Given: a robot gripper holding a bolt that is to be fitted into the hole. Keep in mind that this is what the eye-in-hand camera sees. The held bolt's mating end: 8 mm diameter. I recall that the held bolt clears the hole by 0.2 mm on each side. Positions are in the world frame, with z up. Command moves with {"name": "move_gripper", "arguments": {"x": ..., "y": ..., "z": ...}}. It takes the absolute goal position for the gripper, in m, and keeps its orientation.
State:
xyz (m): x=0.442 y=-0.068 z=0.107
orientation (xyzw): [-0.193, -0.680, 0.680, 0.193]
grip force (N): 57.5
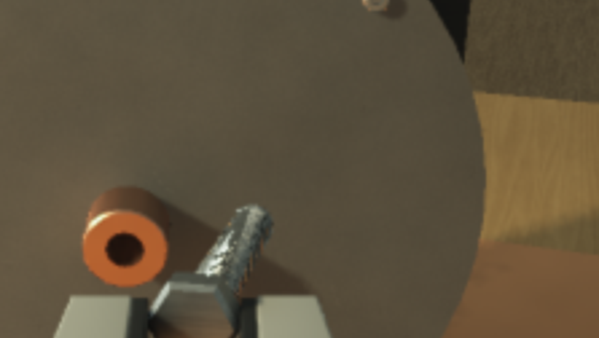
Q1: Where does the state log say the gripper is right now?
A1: x=0.442 y=-0.068 z=0.107
